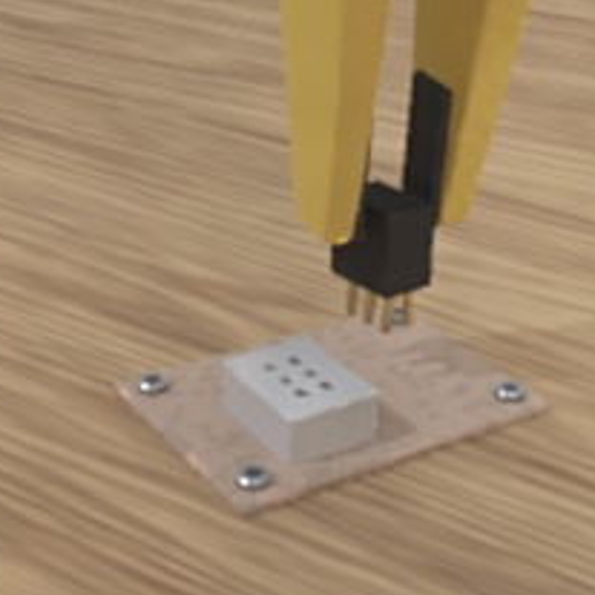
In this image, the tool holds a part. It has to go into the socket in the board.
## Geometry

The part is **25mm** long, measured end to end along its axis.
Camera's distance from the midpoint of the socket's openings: 25.0 cm
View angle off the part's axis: 64.9°
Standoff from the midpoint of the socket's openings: 1.3 mm
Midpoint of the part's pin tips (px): (378, 319)

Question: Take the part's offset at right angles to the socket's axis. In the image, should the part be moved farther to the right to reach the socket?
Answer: No
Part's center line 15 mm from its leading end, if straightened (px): (383, 247)
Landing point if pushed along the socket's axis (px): (378, 325)
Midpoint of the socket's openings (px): (299, 375)
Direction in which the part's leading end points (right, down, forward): [-0.02, 0.93, 0.36]
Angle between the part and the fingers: 5.6°

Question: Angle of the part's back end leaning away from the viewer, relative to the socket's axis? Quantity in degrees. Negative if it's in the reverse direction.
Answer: 2.1

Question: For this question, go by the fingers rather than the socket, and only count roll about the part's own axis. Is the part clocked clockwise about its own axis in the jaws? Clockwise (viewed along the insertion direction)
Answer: No

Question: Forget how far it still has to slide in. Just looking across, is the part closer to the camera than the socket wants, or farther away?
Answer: farther away

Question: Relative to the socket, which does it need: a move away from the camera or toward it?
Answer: toward
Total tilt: 2.5°
